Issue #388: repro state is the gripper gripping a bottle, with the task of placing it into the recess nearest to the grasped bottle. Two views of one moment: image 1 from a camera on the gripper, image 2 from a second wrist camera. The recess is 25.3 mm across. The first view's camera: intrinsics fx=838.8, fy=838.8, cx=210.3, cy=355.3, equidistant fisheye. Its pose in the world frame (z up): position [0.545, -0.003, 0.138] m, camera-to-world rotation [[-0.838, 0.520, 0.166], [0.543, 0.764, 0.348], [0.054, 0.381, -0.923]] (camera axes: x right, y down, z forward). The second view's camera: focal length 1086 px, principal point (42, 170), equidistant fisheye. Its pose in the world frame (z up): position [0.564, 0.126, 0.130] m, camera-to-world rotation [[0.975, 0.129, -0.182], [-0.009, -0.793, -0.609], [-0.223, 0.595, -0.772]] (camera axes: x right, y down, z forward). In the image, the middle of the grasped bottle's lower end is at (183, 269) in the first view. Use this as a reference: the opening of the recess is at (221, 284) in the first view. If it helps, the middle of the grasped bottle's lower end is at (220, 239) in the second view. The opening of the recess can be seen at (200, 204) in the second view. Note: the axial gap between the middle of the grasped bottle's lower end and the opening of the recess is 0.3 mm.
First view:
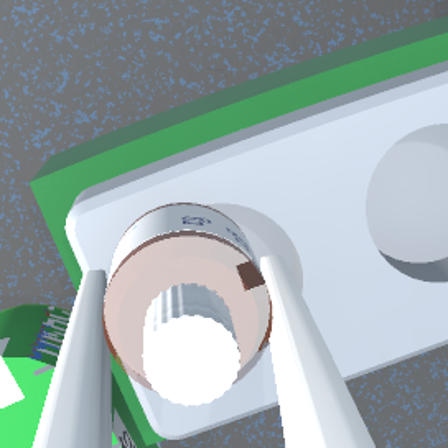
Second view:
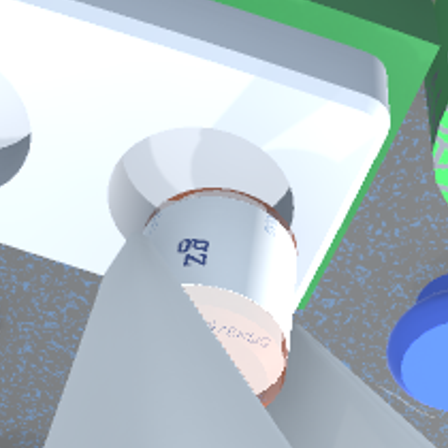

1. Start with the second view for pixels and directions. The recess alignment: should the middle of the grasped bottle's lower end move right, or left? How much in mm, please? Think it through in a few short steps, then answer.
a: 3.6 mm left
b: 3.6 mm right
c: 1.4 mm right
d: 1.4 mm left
Leading end at (220, 239), recess at (200, 204)
Gap along the axis ≈ 0.3 mm
Pushed straight in, it lands at (221, 238)
Its miss has a component of 26.2 px right
Scale that way ≈ 7.34 px/mm
Offset = 26.2 / 7.34 = 3.6 mm
So: a

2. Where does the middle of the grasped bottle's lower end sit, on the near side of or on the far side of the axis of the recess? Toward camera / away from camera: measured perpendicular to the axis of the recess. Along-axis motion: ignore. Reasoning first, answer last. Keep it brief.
The second view: leading end at (220, 239), recess at (200, 204)
The first view: leading end at (183, 269), recess at (221, 284)
Let g be the gap along the axis, d the offset away from the second view's camera, and s the offset to the right in the second view
s ≈ 3.6 mm
In the second view it looks 4.2 mm out along the axis: 0.63 g + 0.78 d - 0.02 s = 4.2
In the first view it looks -3.5 mm out along the axis: 0.31 g - 0.9 d + 0.31 s = -3.5
Solving: g = 0.3 mm, d = 5.2 mm
So: far side

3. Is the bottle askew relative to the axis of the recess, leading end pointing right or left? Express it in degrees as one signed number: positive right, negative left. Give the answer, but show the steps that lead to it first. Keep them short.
Leading end at (220, 239)
10 mm back along its center line: (212, 289)
If it were straight, that would be at (213, 289)
The difference has a component of 0.8 px left
At about 7.66 px/mm, that's 0.8 / 7.66 = 0.1 mm
Its tail end leans asin(0.1 / 10) = 1° that way, so its leading end points right
So: 1

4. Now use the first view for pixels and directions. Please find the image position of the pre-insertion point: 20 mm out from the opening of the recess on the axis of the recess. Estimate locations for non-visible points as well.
(231, 331)

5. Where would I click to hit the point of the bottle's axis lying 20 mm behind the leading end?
(187, 310)

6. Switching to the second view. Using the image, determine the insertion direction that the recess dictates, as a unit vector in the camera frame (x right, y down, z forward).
[0.22, -0.59, 0.77]

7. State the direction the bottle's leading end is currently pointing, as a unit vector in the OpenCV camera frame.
[0.23, -0.61, 0.76]

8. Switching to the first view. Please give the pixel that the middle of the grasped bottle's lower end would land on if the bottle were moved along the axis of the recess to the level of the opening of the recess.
(183, 268)

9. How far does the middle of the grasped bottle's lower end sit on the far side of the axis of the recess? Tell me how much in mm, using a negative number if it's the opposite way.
-3.4

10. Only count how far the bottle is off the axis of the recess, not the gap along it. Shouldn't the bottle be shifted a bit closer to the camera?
No
